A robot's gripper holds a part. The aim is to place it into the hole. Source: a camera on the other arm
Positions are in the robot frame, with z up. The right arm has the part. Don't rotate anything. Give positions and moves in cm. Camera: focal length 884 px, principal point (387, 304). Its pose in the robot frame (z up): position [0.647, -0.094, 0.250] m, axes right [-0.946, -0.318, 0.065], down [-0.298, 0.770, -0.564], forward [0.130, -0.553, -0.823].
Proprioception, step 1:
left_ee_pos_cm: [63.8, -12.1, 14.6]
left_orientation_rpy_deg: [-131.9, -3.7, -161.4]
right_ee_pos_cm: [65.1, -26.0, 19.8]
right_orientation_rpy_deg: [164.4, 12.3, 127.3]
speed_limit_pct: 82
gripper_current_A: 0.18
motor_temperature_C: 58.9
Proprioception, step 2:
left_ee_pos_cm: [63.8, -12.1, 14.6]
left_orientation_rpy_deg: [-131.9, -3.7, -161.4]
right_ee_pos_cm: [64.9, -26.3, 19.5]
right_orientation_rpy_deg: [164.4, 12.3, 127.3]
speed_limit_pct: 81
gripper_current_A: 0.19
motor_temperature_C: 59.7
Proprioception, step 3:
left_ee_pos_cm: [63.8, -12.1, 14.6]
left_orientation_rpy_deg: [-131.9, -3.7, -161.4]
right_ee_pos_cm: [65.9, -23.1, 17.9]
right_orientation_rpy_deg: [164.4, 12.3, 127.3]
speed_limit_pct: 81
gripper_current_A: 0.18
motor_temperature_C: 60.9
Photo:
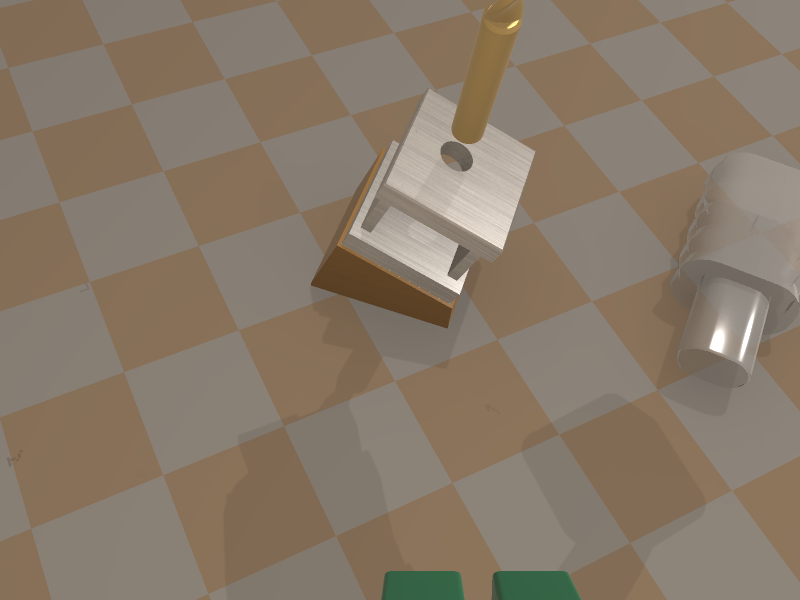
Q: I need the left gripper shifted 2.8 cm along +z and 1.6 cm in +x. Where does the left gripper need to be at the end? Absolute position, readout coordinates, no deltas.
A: [65.4, -12.1, 17.4]

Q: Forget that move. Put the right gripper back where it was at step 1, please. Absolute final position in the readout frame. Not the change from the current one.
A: [65.1, -26.0, 19.8]

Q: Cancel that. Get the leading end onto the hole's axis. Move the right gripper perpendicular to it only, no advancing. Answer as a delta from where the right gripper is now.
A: [-0.2, -0.1, -0.1]
